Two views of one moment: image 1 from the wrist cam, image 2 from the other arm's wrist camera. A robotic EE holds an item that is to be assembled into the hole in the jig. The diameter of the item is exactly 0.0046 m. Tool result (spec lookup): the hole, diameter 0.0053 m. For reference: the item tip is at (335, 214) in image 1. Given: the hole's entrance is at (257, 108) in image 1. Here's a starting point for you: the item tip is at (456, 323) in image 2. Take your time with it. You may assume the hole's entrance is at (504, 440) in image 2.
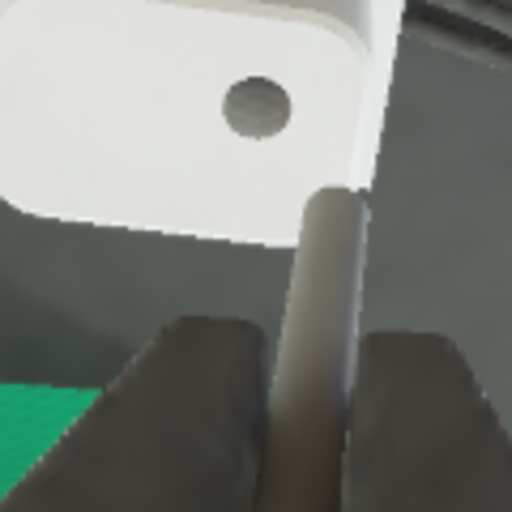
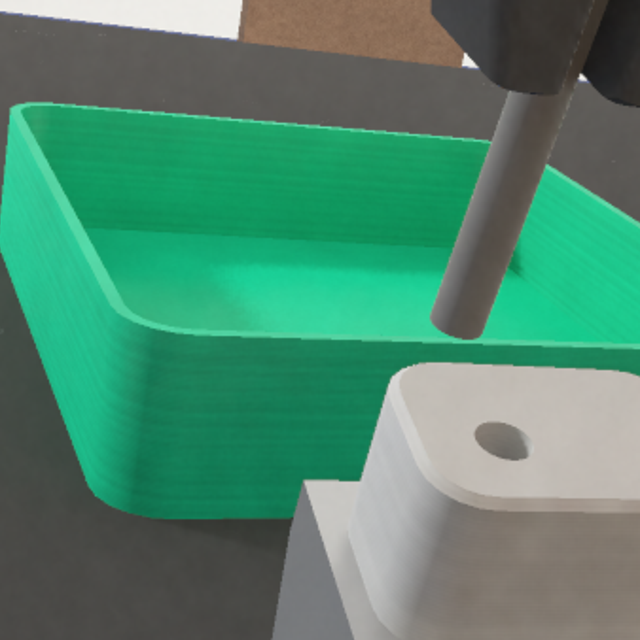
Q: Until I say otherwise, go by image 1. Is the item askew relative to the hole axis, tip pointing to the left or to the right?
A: Right

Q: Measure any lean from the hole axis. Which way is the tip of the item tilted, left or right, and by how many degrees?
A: Right, 3.2 degrees

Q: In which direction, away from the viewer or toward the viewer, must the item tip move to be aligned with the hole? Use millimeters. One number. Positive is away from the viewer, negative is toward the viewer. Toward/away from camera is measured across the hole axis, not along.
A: -3
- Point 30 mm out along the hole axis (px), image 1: (225, 331)
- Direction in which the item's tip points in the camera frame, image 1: [0.01, -0.36, 0.93]
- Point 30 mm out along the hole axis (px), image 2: (609, 136)
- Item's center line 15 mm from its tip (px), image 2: (513, 167)
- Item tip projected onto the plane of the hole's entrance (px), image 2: (426, 420)
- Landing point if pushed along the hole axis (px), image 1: (337, 148)

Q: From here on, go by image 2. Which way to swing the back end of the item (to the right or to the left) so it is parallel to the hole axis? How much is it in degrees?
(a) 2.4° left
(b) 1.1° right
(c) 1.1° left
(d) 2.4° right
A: a

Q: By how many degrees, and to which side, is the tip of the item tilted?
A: 2.4° to the left
